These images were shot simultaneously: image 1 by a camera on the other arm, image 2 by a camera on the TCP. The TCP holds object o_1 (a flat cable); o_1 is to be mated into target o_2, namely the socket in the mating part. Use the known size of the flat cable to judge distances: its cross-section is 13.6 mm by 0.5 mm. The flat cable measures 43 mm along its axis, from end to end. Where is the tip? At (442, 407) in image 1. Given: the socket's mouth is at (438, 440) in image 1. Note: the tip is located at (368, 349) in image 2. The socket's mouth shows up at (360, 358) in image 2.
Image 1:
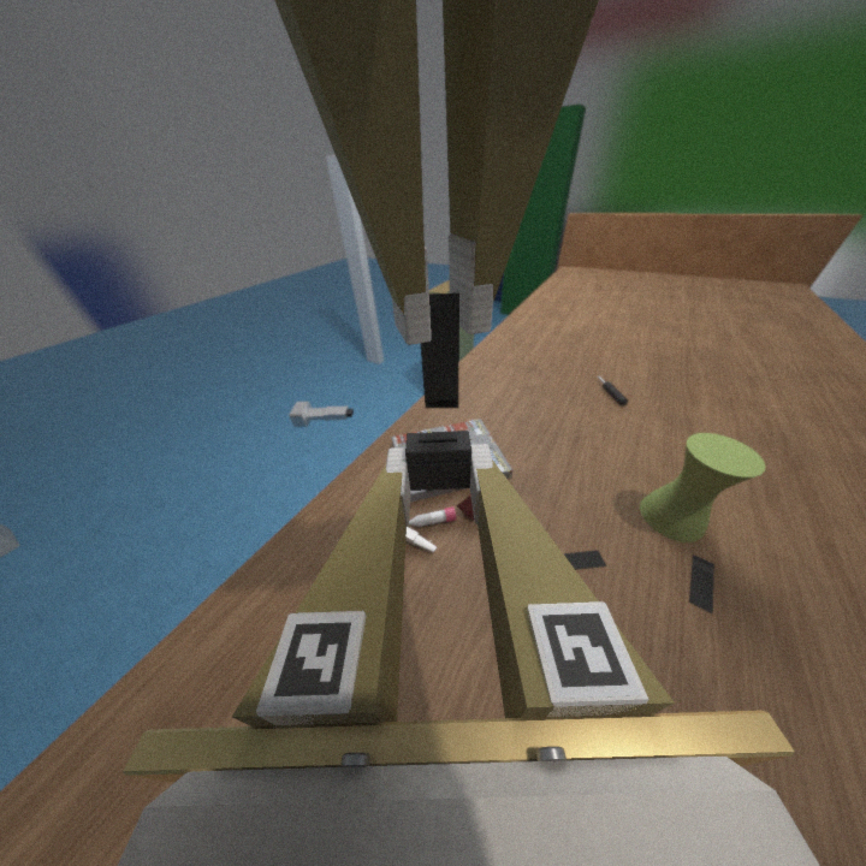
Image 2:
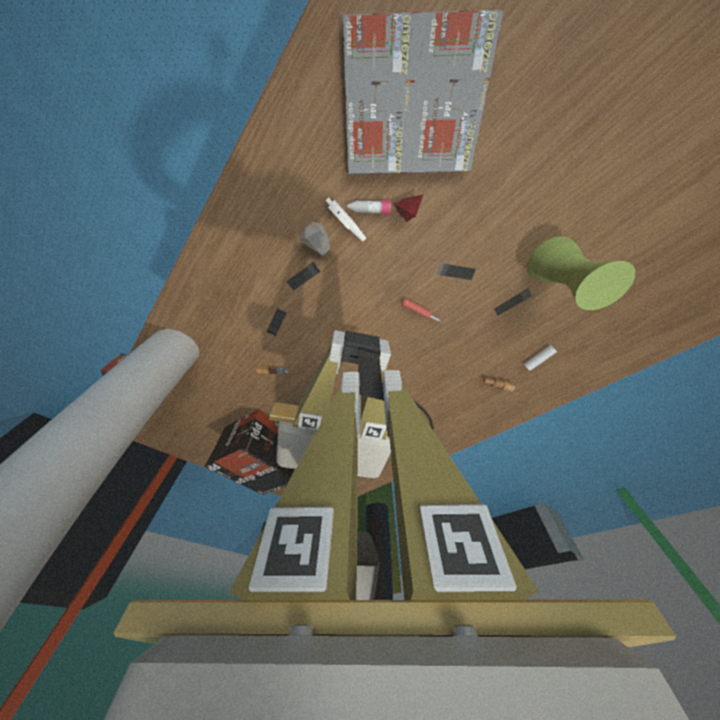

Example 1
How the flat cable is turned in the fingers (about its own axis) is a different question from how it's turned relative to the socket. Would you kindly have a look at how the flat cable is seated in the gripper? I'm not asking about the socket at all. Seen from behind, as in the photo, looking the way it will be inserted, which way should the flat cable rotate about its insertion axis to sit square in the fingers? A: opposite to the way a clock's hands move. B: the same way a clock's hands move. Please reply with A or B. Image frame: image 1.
A

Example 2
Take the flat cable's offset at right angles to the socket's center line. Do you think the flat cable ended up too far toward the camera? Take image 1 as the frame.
No

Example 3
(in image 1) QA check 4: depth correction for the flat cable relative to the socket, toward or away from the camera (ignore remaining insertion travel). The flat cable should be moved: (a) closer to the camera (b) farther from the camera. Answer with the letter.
a

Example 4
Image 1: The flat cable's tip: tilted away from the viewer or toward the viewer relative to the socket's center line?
toward

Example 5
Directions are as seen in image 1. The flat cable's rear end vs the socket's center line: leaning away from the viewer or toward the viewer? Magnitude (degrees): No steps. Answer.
away, 2.5°

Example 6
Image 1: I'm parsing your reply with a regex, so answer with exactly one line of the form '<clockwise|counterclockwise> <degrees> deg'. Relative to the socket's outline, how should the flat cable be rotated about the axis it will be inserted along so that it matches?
counterclockwise 5.8 deg

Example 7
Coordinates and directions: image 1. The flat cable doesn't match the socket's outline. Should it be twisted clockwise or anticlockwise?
anticlockwise
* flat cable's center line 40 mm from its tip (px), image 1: (438, 303)
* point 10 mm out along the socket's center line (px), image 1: (437, 420)
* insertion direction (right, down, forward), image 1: [0.05, 0.76, 0.64]
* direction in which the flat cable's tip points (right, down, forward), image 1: [0.05, 0.79, 0.61]
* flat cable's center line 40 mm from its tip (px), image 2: (371, 393)
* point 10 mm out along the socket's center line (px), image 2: (360, 367)
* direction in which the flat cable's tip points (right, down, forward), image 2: [0.00, -0.57, 0.82]
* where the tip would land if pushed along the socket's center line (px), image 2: (368, 343)
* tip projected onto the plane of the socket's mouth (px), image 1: (442, 420)
